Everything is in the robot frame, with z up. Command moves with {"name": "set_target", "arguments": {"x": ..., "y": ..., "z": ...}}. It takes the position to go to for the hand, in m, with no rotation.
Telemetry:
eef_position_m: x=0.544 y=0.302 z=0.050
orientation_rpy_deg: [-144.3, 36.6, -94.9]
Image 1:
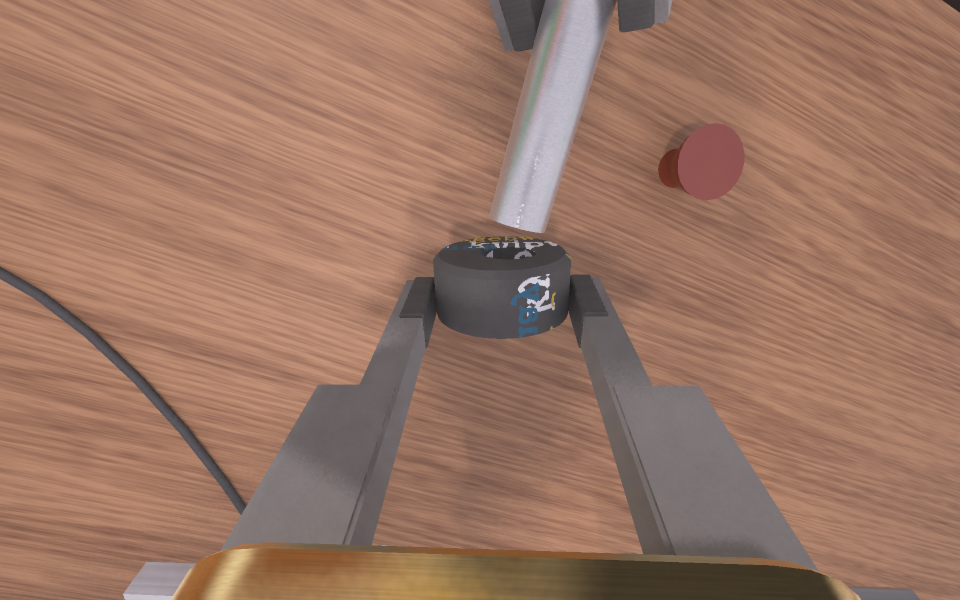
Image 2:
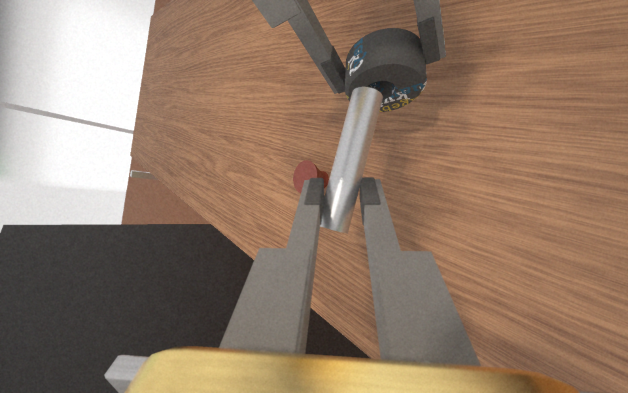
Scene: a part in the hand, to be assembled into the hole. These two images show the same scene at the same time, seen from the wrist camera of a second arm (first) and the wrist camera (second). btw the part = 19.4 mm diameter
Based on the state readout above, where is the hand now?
x=0.544 y=0.302 z=0.050
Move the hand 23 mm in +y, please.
{"name": "set_target", "arguments": {"x": 0.544, "y": 0.325, "z": 0.050}}
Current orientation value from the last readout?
[-144.3, 36.6, -94.9]
